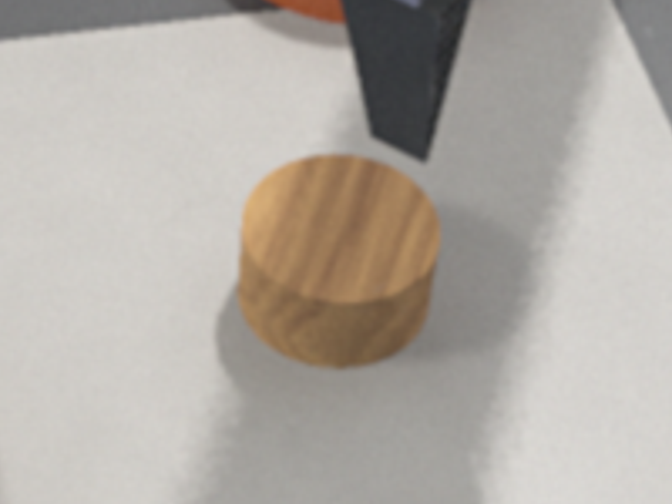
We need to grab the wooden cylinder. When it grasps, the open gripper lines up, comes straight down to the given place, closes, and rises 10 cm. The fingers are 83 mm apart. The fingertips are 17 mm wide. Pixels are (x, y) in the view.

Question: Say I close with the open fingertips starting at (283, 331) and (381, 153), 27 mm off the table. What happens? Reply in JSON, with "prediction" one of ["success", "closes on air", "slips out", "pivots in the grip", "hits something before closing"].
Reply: {"prediction": "success"}
